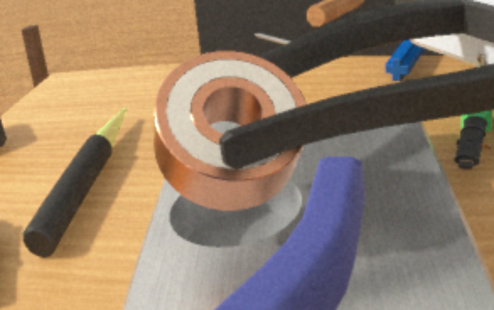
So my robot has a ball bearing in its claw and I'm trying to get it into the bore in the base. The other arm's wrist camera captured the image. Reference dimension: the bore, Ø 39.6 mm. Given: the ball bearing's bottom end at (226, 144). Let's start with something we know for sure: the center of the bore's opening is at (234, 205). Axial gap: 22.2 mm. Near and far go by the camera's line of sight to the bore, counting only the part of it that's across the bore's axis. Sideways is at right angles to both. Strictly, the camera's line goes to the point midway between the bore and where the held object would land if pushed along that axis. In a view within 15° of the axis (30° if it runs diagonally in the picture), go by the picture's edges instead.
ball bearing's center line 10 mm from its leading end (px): (230, 122)

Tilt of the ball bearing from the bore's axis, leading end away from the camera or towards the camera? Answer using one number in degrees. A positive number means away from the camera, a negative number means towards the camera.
32.3

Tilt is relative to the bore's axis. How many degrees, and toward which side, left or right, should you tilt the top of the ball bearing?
11.2 degrees, left

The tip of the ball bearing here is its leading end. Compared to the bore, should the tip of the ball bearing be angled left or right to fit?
Right.

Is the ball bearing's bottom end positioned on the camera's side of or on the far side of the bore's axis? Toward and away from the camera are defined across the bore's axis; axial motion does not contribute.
camera's side
